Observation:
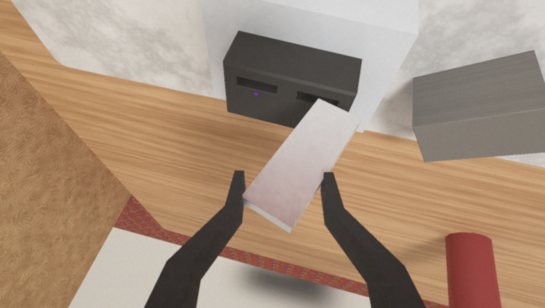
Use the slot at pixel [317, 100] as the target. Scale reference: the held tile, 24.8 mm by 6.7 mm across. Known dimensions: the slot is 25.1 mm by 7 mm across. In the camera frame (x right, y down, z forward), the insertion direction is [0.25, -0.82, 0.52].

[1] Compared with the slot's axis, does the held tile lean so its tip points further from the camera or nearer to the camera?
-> further
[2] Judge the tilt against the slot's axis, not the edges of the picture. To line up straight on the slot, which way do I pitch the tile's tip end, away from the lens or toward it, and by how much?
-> Toward the lens, 2°
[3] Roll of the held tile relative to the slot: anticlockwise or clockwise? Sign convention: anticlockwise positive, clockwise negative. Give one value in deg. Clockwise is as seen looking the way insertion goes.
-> 4
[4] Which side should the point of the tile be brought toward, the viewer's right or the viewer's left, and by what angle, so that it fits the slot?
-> The viewer's left, 19°
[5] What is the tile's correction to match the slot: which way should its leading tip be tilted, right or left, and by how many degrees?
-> Left, 19 degrees
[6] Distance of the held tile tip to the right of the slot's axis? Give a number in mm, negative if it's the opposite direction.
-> 13
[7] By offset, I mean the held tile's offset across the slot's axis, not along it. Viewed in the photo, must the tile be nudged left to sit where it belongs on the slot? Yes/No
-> Yes
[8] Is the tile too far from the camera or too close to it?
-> Too close to the camera, by 10 mm.
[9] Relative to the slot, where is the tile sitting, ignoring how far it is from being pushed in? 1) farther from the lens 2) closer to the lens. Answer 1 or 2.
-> 2
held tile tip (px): [338, 112]
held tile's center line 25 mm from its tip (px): [315, 144]
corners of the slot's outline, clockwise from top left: [297, 91], [339, 101], [336, 109], [295, 99]
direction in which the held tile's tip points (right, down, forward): [0.55, -0.69, 0.47]
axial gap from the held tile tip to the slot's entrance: 15 mm
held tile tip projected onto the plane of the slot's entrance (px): [342, 91]
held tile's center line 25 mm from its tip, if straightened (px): [331, 151]
